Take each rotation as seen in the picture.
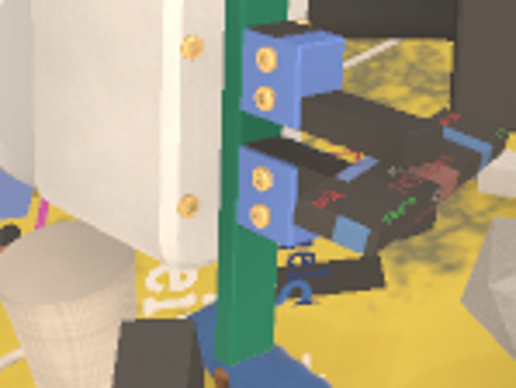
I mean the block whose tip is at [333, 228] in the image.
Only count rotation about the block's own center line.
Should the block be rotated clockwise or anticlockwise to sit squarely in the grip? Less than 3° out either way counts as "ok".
anticlockwise
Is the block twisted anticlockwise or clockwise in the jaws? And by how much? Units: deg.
11° clockwise
